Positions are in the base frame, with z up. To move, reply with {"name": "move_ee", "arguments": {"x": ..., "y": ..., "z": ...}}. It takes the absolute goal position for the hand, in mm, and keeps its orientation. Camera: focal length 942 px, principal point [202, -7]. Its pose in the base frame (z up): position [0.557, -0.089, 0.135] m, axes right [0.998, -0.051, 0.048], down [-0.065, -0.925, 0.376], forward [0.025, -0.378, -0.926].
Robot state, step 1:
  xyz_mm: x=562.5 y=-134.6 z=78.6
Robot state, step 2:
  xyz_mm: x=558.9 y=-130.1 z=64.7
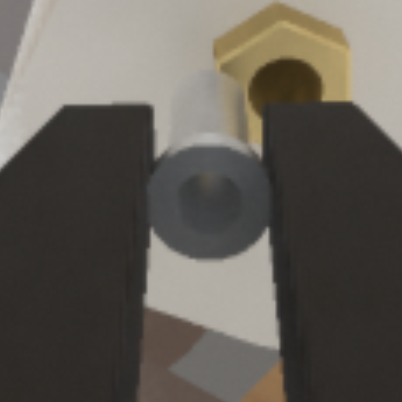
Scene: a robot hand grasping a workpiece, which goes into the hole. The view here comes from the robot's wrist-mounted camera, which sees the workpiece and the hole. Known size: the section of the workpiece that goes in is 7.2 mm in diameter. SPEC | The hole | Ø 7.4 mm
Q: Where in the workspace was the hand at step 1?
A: x=562.5 y=-134.6 z=78.6
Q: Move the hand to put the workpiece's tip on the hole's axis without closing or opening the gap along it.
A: {"name": "move_ee", "arguments": {"x": 566.6, "y": -130.3, "z": 64.7}}
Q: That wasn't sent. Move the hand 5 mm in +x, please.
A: {"name": "move_ee", "arguments": {"x": 563.9, "y": -130.1, "z": 64.7}}
